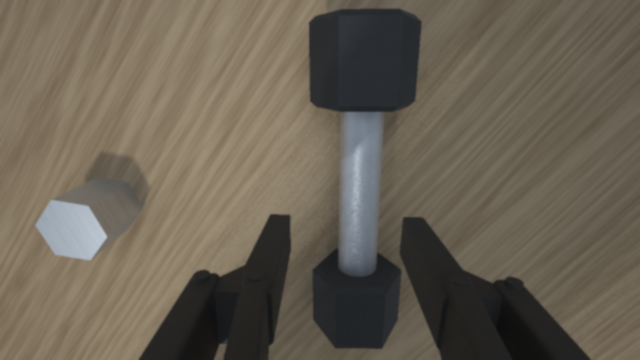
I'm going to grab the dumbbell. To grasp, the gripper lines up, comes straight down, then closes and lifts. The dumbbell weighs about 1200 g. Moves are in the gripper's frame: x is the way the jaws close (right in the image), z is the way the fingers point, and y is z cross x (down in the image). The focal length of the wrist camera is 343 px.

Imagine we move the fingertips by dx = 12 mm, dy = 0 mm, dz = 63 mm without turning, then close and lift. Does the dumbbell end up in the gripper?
Yes
